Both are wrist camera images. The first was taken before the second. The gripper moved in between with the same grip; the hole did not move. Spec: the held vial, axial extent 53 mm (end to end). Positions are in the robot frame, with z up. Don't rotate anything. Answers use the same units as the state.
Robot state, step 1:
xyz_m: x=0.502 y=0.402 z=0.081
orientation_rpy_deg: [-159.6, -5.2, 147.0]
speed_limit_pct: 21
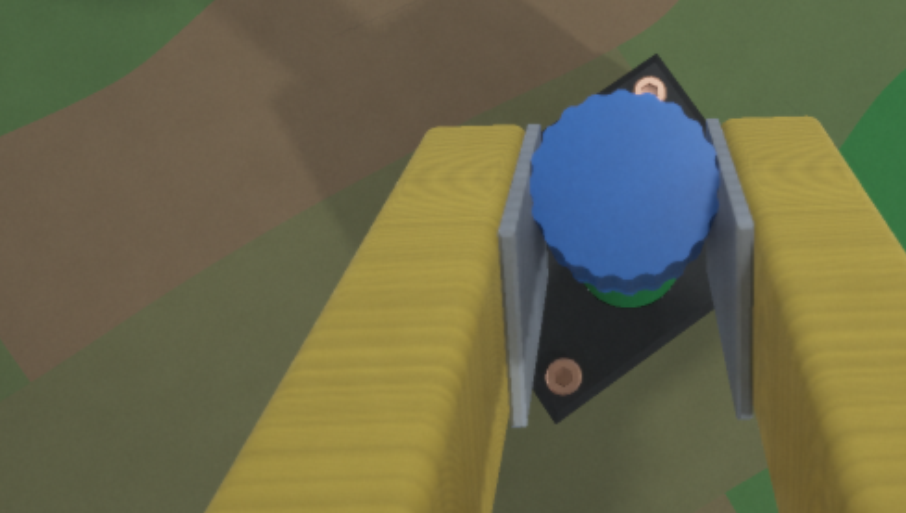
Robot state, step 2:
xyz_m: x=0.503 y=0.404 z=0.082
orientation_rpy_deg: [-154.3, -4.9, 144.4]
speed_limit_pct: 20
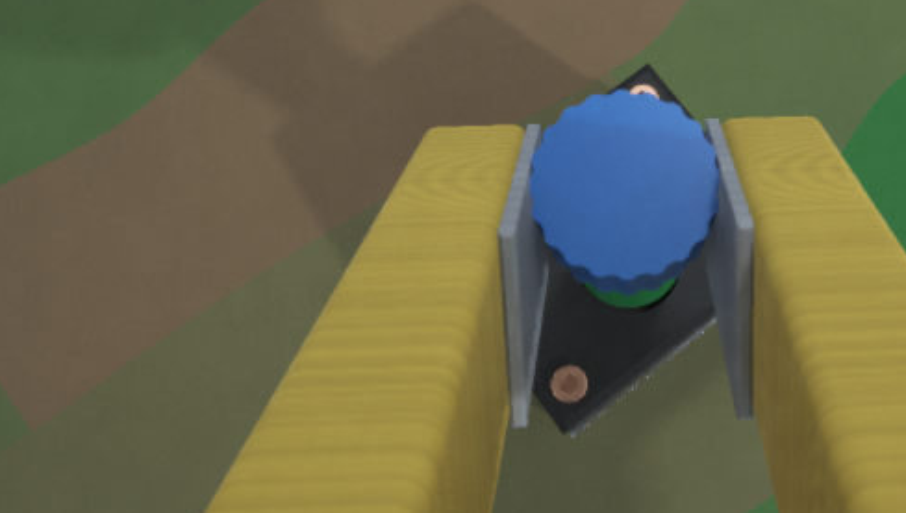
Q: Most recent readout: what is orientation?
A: [-154.3, -4.9, 144.4]
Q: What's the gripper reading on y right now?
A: 0.404
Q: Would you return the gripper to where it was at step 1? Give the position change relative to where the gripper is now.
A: x=-0.001 y=-0.002 z=-0.001
